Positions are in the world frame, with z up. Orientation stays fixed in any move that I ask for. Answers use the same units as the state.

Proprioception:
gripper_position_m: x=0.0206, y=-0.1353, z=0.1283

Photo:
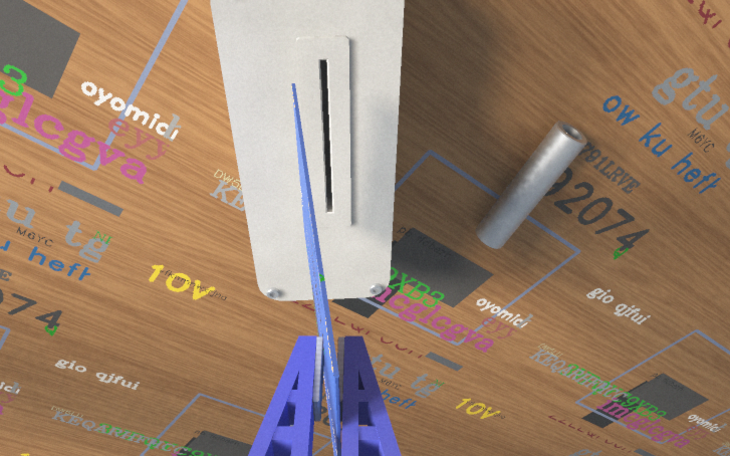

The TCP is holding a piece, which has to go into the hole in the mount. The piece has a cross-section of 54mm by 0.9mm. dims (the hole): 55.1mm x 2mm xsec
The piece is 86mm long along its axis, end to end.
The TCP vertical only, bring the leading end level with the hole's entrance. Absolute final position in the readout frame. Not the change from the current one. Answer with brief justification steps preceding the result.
Now at x=0.0206, y=-0.1353, z=0.1283
Move by x=0.0000, y=0.0000, z=-0.0203
x: 0.0206 + 0.0000 = 0.0206
y: -0.1353 + 0.0000 = -0.1353
z: 0.1283 - 0.0203 = 0.1080
=> x=0.0206, y=-0.1353, z=0.1080
